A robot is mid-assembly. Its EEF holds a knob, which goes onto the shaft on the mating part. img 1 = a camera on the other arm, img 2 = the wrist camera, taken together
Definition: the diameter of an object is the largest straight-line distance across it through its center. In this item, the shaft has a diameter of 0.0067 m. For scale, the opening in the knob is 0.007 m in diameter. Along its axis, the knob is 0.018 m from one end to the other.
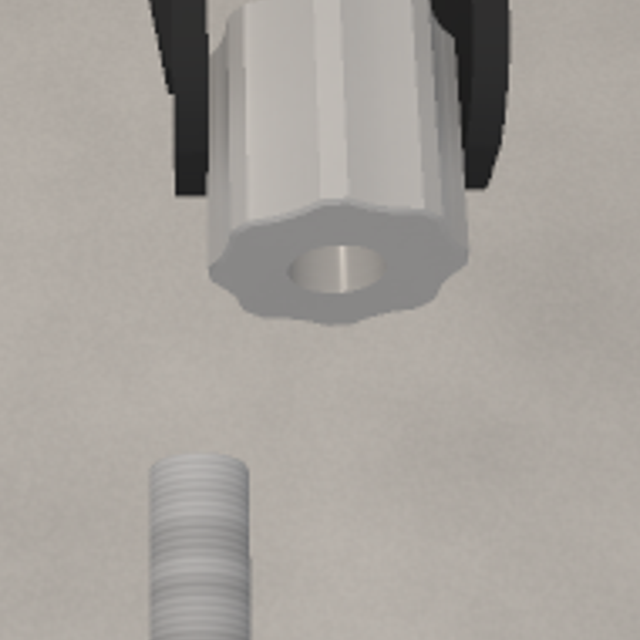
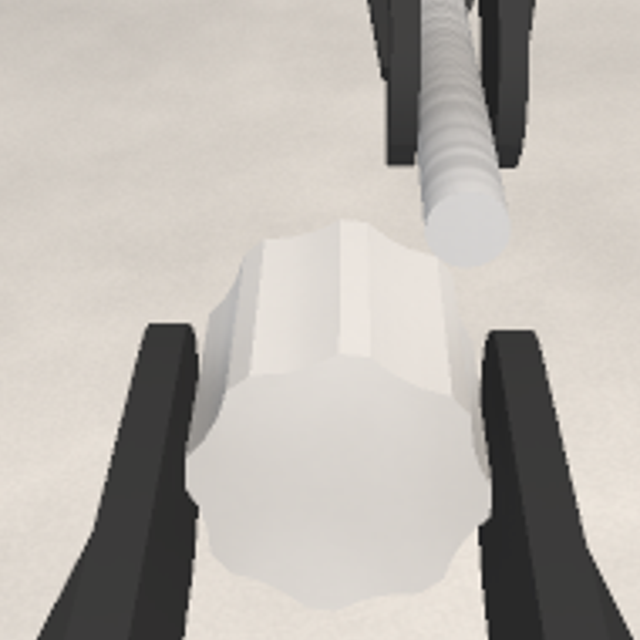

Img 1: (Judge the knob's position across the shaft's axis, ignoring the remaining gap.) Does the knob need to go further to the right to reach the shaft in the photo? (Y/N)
N
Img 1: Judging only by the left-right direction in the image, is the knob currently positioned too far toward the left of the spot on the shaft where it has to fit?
No
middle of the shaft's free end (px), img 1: [199, 471]
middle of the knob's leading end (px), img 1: [337, 269]
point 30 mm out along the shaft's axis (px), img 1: [196, 98]
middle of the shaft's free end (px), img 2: [467, 229]
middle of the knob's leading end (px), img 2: [339, 336]
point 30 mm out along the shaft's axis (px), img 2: [501, 453]
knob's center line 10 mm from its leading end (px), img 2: [338, 415]
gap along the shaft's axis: 15.7 mm
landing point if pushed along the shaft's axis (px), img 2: [340, 234]
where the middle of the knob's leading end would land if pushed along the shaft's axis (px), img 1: [345, 473]
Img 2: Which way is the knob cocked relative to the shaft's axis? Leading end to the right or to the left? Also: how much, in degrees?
0°
